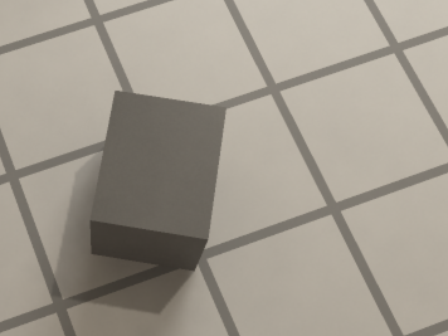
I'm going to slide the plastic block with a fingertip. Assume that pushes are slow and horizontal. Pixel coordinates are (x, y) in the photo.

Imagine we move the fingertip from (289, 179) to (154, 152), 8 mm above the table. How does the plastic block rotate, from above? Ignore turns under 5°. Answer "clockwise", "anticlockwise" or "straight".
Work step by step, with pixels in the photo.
In the photo, it goes mostly left.
The center of mass is at (156, 183). Projected to the push's height, it's at (154, 194).
The push's line passes above the center of mass.
Pushing left, above the center of mass, turns it counterclockwise.
Answer: anticlockwise
